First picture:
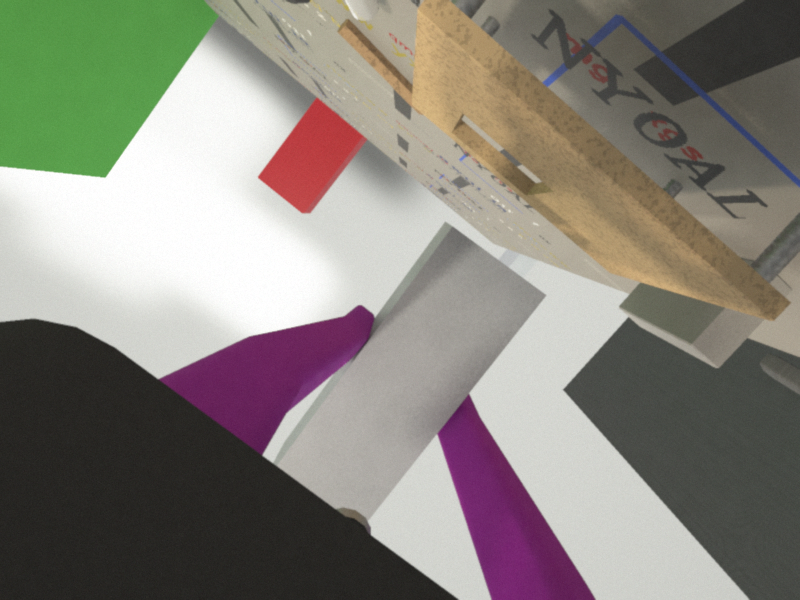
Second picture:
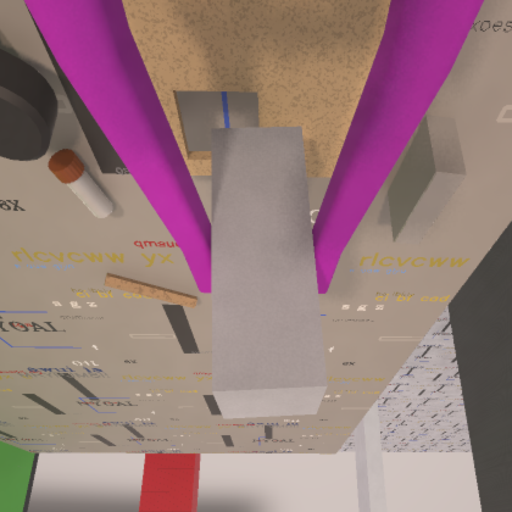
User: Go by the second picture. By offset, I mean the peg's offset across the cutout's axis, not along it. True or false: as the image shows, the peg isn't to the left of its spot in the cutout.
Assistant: True
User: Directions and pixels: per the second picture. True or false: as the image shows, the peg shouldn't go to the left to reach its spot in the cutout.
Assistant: False
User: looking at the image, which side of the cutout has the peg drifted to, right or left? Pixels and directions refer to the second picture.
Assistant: right
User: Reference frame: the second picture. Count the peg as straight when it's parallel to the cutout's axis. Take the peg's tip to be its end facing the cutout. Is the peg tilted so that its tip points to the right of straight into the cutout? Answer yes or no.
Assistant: no
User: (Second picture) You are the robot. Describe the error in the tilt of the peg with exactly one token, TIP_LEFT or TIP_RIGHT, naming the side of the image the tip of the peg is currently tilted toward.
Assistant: TIP_LEFT
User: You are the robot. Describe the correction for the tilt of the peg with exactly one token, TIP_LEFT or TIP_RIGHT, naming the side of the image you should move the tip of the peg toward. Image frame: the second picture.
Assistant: TIP_RIGHT
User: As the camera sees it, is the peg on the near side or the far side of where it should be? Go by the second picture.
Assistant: the near side
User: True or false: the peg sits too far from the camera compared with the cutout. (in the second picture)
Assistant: False
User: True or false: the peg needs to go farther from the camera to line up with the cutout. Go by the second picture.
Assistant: True
